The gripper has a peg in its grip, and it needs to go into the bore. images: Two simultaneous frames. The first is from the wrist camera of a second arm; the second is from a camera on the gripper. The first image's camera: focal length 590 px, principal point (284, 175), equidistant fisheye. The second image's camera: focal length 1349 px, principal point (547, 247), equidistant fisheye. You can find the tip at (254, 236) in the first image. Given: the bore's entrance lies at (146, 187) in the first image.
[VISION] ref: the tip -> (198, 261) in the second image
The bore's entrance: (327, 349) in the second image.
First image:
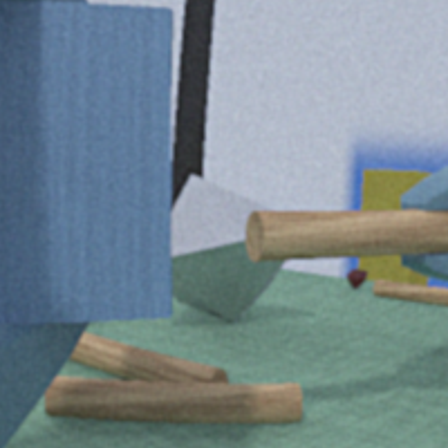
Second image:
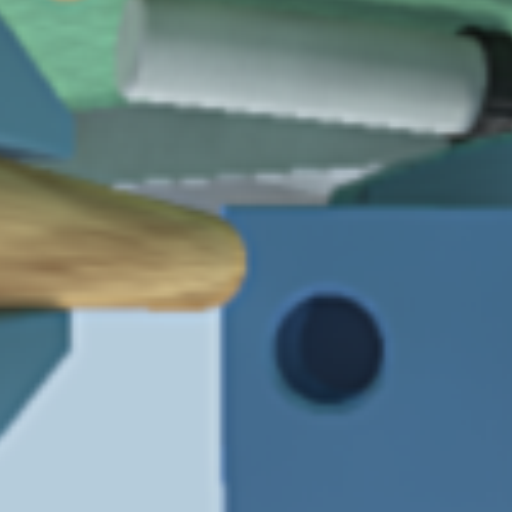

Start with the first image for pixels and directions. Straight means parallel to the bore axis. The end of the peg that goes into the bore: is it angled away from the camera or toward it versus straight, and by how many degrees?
Toward the camera, 3°
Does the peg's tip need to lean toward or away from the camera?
It needs to lean away from the camera.
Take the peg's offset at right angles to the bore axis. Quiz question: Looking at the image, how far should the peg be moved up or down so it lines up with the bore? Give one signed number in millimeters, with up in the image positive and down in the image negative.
+10 mm
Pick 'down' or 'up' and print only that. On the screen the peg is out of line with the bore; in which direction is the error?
down
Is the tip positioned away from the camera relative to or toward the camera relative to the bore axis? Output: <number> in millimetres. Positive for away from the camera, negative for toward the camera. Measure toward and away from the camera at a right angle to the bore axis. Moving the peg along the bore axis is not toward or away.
+12
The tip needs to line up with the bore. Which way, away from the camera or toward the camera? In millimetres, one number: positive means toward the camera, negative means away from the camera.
+12
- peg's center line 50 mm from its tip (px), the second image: (9, 235)
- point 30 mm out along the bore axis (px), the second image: (286, 363)
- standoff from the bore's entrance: 25 mm
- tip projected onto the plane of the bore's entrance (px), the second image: (244, 264)
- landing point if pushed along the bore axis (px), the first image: (139, 239)
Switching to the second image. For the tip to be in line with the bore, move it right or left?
right
